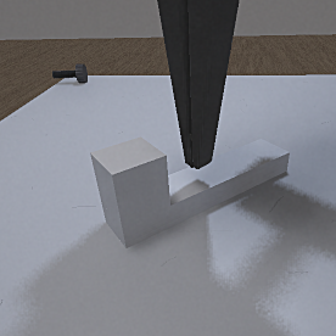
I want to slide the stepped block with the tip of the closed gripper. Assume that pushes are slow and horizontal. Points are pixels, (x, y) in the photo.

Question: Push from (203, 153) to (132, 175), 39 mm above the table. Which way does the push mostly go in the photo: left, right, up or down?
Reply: left

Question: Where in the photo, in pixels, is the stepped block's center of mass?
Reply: (183, 183)

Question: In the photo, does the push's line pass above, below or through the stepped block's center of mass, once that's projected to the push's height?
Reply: Below it

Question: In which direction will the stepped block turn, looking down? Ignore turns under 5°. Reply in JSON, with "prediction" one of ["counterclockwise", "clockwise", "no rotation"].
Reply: {"prediction": "clockwise"}
